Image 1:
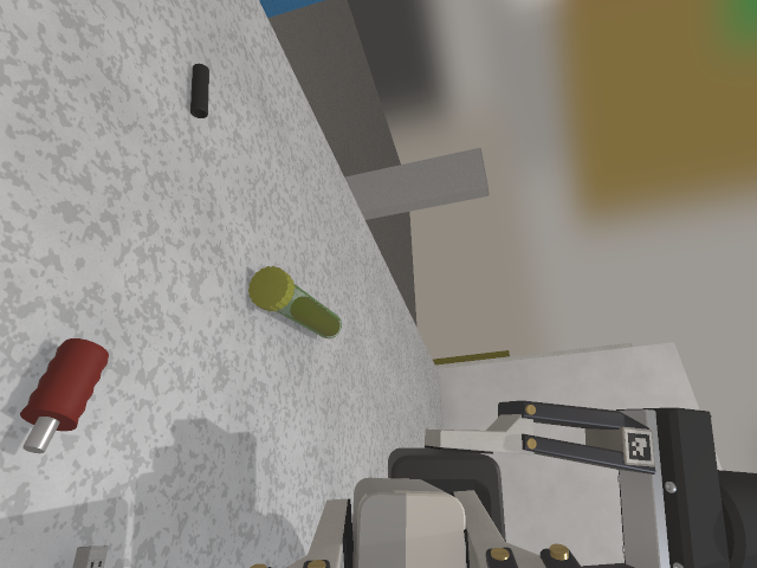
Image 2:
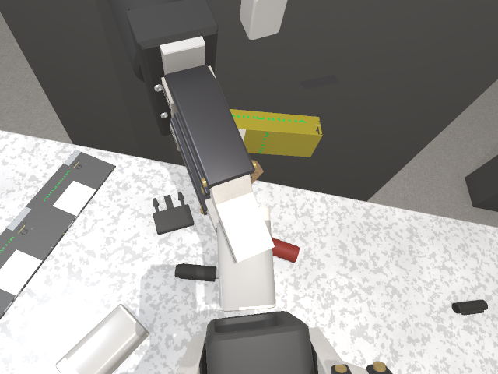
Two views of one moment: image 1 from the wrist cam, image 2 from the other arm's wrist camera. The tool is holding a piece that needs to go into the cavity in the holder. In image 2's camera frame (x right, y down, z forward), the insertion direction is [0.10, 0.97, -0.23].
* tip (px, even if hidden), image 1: (392, 521)
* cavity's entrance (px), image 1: (449, 524)
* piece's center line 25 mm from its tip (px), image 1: (399, 533)
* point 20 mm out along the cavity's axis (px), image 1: (458, 536)
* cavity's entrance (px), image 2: (247, 322)
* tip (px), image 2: (246, 304)
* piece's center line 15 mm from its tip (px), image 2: (245, 278)
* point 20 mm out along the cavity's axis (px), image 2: (244, 281)
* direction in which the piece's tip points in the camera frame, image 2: [0.05, 0.98, -0.17]
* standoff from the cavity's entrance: 5.5 mm
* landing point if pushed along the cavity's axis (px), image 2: (247, 314)
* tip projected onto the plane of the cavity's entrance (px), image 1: (391, 518)

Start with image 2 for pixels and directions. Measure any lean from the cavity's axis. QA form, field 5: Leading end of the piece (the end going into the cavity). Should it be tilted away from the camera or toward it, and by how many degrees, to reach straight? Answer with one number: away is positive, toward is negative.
-4°

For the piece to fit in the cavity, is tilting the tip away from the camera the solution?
No

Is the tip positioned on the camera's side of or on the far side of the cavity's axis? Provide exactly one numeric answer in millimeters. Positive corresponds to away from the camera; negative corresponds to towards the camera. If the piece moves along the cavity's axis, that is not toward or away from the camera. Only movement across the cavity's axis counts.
23.9

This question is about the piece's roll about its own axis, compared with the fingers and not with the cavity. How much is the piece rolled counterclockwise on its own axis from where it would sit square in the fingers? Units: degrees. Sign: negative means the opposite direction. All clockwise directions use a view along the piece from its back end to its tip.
-6

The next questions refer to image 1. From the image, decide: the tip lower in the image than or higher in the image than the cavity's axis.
higher

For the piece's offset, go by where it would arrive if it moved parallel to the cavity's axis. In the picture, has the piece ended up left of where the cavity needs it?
Yes

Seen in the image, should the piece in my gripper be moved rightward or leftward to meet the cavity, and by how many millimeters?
Rightward, 23.8 mm
